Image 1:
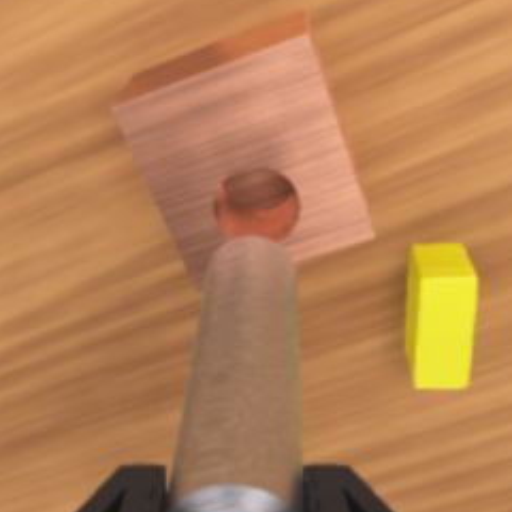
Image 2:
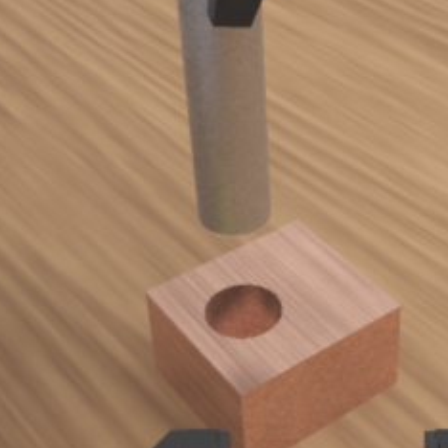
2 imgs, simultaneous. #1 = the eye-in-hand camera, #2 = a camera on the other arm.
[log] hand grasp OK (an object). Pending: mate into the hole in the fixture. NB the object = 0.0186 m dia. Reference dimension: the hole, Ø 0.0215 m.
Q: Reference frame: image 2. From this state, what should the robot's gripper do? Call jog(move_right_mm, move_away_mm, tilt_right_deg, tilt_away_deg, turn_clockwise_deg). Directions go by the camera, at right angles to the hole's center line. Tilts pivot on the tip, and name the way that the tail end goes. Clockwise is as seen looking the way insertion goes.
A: jog(0.4, 0.1, 0, 0, 0)
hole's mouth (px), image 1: (256, 207)
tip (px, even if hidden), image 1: (252, 271)
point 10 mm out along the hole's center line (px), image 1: (255, 224)
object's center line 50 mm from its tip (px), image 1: (240, 427)
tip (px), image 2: (235, 218)
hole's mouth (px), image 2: (243, 310)
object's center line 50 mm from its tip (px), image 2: (222, 44)
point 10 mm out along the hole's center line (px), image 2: (241, 283)
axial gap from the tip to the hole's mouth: 32.4 mm
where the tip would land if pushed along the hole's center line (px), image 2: (242, 310)
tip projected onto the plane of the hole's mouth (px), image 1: (256, 209)
